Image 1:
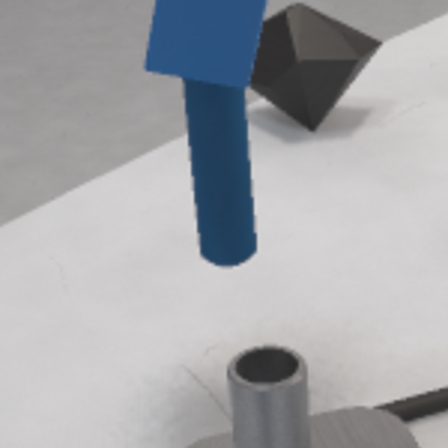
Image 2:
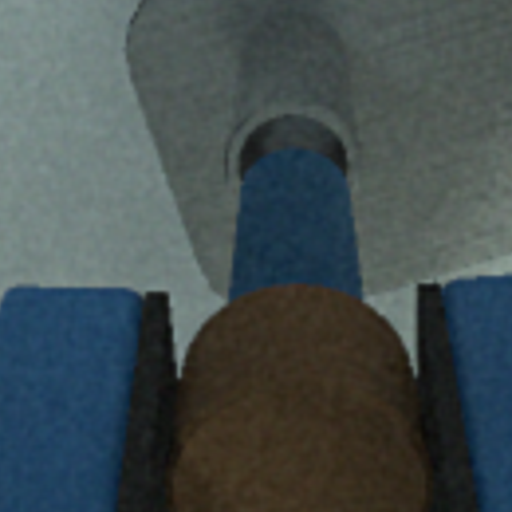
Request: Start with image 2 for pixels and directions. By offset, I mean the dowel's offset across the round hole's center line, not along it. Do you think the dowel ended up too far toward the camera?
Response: Yes
